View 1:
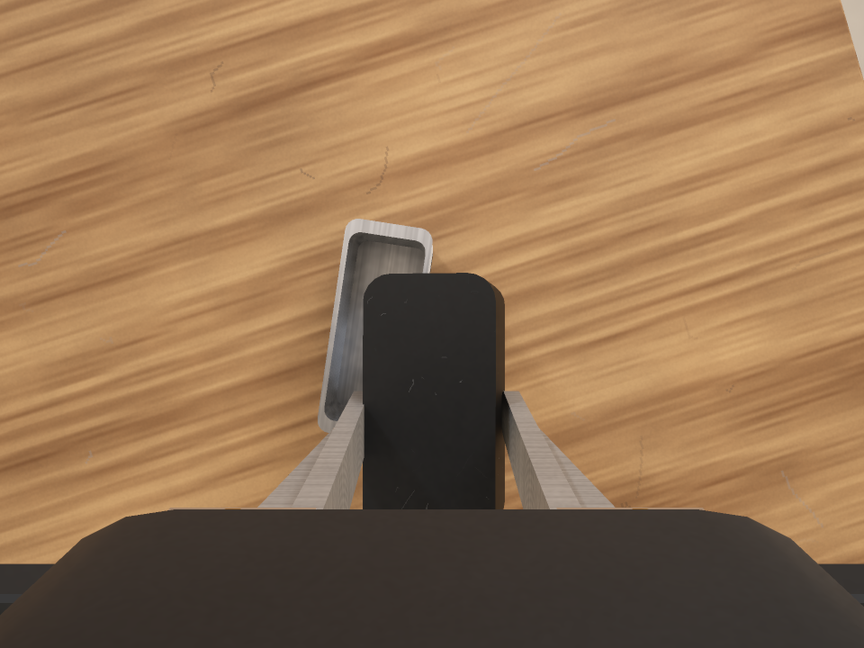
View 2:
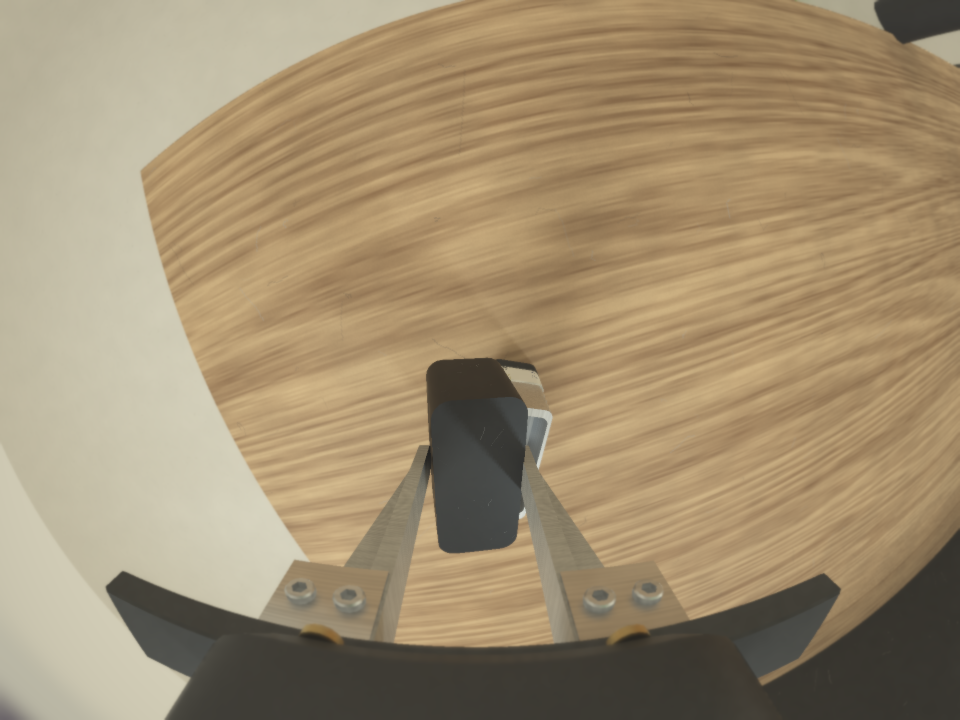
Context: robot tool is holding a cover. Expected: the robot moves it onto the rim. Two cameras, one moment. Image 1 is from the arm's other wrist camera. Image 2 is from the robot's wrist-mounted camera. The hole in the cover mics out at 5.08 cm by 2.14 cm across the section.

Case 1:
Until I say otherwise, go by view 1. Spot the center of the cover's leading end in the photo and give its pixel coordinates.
(450,402)
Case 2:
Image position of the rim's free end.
(374,330)
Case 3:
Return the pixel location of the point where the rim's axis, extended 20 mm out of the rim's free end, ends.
(367,335)
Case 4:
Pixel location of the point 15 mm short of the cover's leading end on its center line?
(440,410)
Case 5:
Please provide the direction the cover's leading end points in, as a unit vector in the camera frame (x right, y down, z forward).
[0.15, 0.00, 0.99]
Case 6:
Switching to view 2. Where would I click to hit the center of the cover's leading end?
(464,433)
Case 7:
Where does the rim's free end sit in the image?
(511,467)
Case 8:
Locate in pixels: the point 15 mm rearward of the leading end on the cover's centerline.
(471,457)
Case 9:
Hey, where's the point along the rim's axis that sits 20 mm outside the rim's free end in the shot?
(515,501)
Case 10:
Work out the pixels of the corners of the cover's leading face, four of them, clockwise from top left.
(425,360), (502,356), (497,490), (432,496)
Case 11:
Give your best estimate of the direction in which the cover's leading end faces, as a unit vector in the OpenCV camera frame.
[-0.15, -0.34, 0.93]
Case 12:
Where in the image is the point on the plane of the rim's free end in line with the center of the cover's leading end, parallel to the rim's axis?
(465,428)
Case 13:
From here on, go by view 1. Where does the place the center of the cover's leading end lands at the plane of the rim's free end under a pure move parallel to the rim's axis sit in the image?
(449,400)
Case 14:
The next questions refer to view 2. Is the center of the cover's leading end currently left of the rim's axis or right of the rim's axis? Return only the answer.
Left
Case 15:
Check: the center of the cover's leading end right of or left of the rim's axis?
Left
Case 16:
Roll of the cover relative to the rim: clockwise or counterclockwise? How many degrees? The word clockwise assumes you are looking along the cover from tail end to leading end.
Counterclockwise, 8.7°
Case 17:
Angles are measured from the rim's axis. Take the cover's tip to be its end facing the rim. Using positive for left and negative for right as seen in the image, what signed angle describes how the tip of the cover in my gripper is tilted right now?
9.9°
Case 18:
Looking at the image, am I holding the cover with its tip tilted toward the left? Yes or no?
Yes
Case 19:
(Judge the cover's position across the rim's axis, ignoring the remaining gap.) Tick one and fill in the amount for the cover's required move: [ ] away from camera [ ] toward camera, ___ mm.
Away from camera, 16.8 mm
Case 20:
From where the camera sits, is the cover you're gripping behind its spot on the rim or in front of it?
In front
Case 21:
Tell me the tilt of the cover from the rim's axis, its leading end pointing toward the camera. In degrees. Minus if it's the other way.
2.4
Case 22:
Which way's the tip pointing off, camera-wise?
Toward the camera.
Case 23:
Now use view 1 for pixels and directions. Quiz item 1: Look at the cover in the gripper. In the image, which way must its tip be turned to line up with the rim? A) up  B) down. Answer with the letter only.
A
